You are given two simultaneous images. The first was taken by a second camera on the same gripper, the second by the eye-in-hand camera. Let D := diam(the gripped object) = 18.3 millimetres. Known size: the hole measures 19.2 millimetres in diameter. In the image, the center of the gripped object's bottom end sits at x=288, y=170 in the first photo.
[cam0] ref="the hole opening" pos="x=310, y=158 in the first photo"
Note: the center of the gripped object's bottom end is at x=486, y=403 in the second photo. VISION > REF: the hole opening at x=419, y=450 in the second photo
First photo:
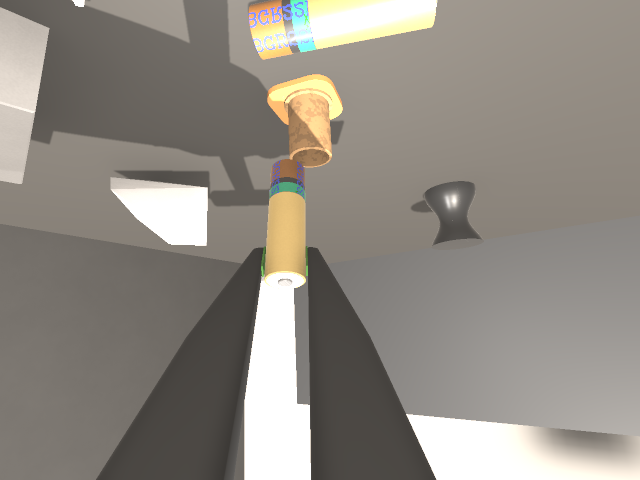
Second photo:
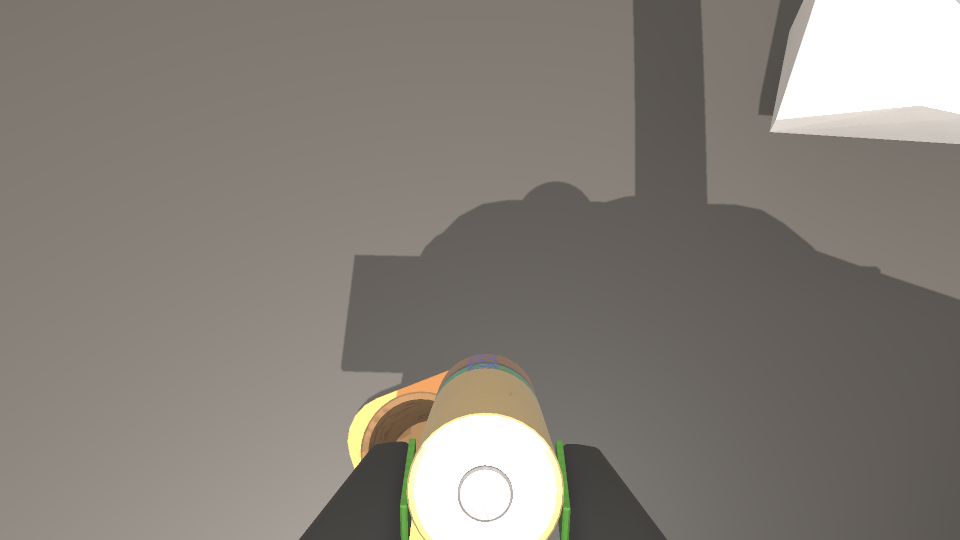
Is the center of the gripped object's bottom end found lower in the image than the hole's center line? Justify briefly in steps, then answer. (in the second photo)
Tip at x=486, y=403, hole at x=419, y=450
Gap along the axis ≈ 2.7 mm
Pushed straight in, it lands at x=486, y=405
Its miss has a component of 45.1 px toward the top of the picture
Scale that way ≈ 5.42 px/mm
Offset = 45.1 / 5.42 = 8.3 mm
So: No

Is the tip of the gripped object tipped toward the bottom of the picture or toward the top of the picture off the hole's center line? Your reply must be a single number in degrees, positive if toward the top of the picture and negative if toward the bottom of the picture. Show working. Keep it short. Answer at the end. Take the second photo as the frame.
Tip at x=486, y=403
50 mm back along its center line: x=485, y=463
If it were straight, that would be at x=475, y=346
The difference has a component of 114.6 px toward the bottom of the picture
At about 7.53 px/mm, that's 114.6 / 7.53 = 15.2 mm
Its rear end leans asin(15.2 / 50) = 18° that way, so its tip points toward the top of the picture
So: 18

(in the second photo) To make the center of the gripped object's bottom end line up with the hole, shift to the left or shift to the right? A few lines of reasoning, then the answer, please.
Tip at x=486, y=403, hole at x=419, y=450
Gap along the axis ≈ 2.7 mm
Pushed straight in, it lands at x=486, y=405
Its miss has a component of 66.6 px to the right
Scale that way ≈ 5.38 px/mm
Offset = 66.6 / 5.38 = 12.4 mm
So: Left

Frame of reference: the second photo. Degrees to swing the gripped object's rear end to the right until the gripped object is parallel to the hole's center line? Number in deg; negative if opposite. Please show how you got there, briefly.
Tip at x=486, y=403
50 mm back along its center line: x=485, y=463
If it were straight, that would be at x=475, y=346
The difference has a component of 9.7 px to the right
At about 7.54 px/mm, that's 9.7 / 7.54 = 1.3 mm
Its rear end leans asin(1.3 / 50) = 1° that way, so its tip points to the left
So: -1
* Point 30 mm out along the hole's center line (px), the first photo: x=313, y=213
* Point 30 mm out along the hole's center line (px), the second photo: x=401, y=430
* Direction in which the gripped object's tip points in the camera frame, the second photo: [0.01, -0.02, 1.00]
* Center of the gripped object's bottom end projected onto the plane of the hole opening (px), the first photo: x=288, y=166

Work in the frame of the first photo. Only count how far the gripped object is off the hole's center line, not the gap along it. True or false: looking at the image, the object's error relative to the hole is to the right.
False

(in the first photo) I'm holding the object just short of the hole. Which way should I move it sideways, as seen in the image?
Right.
